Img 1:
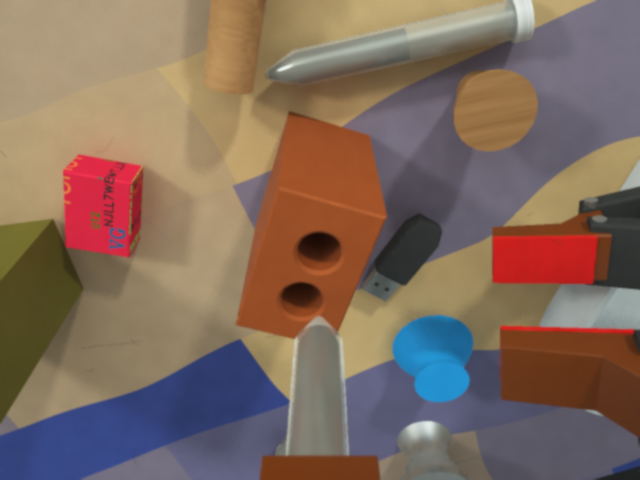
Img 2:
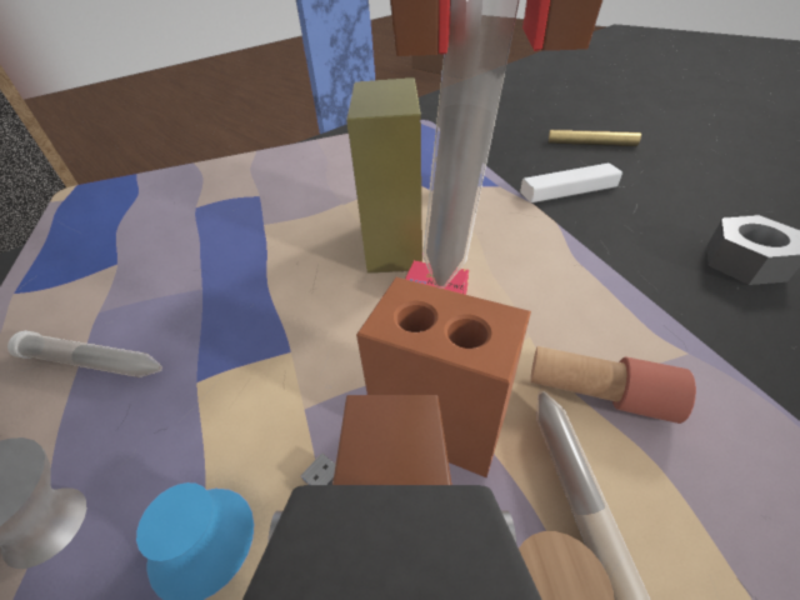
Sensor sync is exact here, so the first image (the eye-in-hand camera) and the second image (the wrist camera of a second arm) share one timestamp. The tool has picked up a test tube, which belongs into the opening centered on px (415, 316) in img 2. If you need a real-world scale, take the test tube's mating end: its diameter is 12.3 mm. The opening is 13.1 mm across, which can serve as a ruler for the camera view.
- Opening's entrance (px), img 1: (301, 302)
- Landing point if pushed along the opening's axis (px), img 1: (319, 280)
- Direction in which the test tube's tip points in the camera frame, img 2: [-0.03, 0.72, 0.69]
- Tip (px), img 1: (318, 320)
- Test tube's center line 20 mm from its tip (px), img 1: (318, 368)
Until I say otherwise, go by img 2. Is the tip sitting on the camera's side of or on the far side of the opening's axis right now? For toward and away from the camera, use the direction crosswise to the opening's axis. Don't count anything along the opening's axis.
Camera's side
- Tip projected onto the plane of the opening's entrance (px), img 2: (438, 329)
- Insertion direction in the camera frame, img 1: [0.00, -0.51, 0.86]
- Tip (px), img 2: (440, 285)
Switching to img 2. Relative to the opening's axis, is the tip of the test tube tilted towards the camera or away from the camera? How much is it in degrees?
0°
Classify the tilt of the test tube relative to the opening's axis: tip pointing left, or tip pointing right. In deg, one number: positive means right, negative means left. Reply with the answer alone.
-5
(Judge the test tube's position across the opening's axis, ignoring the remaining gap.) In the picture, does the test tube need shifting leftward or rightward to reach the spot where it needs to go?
It needs shifting leftward.
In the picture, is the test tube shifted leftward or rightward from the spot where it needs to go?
It's shifted rightward.
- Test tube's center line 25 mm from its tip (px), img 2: (451, 211)
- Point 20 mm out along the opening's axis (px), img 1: (299, 346)
